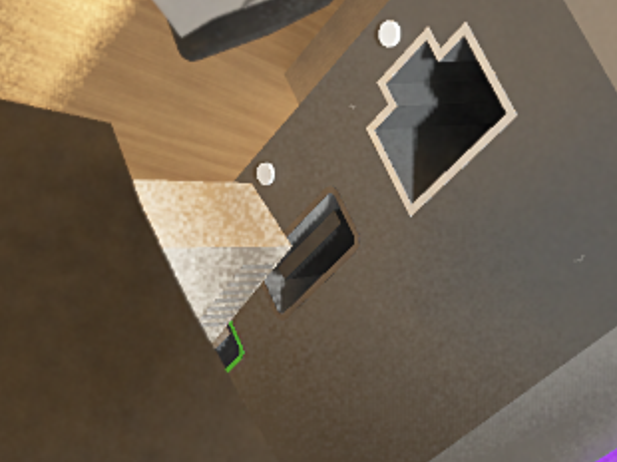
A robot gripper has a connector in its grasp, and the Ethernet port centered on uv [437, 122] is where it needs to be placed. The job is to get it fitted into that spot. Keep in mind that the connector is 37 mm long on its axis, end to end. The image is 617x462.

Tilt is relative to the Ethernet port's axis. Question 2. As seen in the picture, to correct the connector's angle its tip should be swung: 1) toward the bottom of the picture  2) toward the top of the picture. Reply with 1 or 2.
2
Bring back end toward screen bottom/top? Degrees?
Toward screen bottom, 4°
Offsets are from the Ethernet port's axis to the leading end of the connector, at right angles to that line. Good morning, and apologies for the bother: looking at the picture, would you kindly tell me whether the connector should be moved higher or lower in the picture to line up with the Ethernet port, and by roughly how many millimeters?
Higher, by 9.6 mm
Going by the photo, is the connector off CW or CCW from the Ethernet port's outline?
It's off 9° CCW.
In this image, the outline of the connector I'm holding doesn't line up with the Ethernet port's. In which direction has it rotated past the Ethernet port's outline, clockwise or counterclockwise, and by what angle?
Counterclockwise, 9°.
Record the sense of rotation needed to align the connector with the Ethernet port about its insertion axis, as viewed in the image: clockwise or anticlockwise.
clockwise
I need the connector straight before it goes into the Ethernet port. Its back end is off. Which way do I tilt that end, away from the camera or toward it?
Away from the camera.
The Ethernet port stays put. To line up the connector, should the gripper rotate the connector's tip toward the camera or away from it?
Rotate the tip 7° toward the camera.
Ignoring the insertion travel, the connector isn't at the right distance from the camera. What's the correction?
Bring it closer to the camera.
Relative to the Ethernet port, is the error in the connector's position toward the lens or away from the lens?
Away from the lens
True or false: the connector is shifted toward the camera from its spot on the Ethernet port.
False
